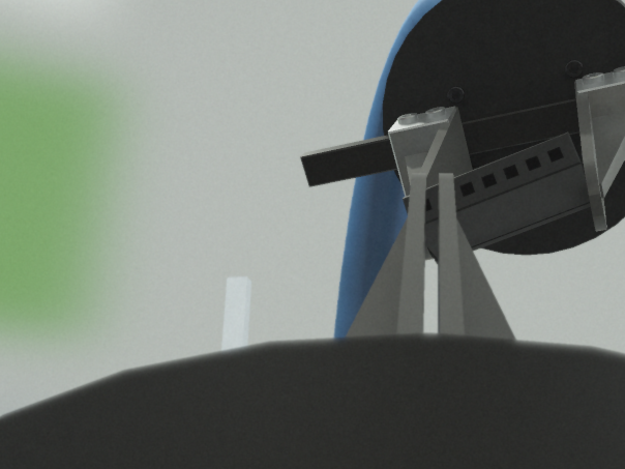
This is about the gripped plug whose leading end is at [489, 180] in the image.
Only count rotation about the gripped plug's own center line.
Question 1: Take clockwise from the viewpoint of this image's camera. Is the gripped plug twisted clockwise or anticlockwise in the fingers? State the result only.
Anticlockwise
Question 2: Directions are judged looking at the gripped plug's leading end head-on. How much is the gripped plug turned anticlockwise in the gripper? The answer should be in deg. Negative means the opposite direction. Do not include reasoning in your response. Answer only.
+11.7
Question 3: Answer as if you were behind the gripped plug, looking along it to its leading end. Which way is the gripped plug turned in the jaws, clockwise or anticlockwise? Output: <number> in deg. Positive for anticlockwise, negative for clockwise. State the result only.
-11.7
